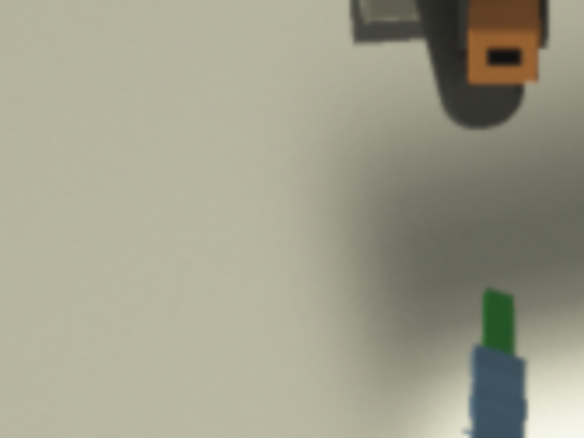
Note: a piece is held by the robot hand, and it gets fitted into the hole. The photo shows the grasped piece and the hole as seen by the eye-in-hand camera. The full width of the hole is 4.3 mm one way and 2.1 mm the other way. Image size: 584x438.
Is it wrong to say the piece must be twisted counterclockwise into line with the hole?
No
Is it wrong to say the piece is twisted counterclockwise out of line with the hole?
Yes
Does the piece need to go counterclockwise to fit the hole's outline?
Yes
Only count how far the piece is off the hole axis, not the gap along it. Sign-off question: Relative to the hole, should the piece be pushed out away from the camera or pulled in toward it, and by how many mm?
In toward the camera, 22 mm
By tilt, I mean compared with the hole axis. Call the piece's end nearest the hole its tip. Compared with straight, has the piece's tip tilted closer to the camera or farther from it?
Closer to the camera.
